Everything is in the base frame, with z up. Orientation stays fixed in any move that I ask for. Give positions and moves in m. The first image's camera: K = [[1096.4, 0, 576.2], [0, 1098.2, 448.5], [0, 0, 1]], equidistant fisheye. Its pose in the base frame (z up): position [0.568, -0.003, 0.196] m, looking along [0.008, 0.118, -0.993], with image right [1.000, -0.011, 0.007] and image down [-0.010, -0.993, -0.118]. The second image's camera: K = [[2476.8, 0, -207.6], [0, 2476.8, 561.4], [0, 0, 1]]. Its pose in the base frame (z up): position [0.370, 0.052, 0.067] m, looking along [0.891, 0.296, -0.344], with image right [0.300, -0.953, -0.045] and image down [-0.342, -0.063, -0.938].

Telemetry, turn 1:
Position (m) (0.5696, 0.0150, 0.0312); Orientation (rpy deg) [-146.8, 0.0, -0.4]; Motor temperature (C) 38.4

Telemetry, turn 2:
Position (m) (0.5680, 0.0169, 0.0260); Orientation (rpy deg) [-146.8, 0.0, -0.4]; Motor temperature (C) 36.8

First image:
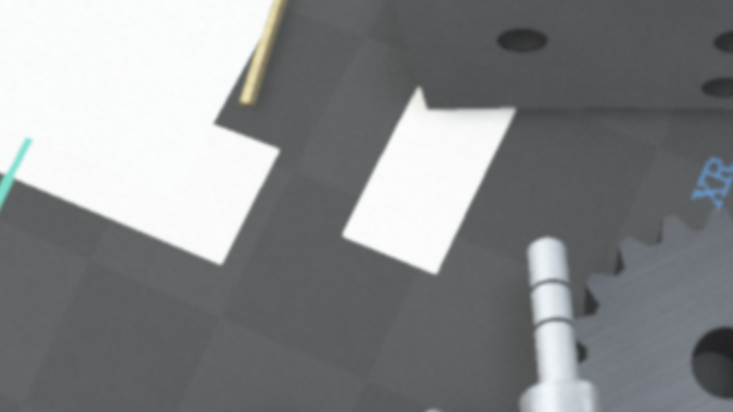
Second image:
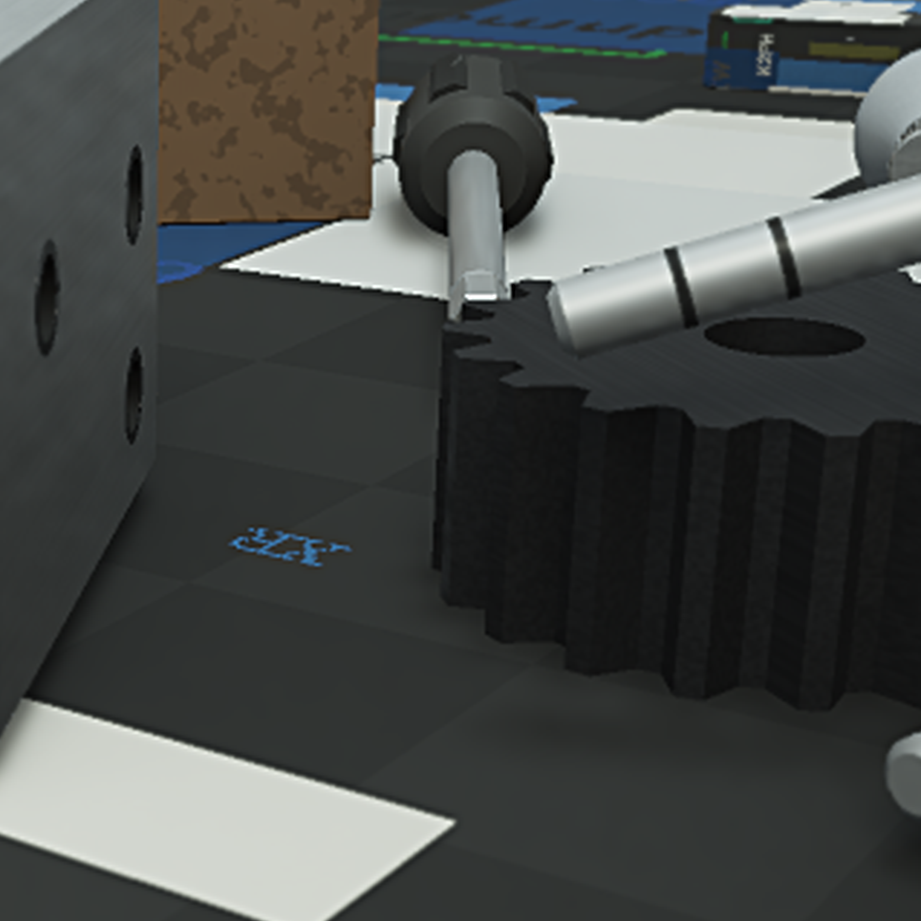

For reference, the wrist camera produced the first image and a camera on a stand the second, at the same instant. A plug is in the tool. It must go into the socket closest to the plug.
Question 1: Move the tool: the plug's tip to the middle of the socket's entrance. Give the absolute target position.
(0.5638, 0.0559, 0.0278)
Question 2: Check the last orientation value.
[-146.8, 0.0, -0.4]
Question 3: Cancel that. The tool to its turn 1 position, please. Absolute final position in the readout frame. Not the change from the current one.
(0.5696, 0.0150, 0.0312)
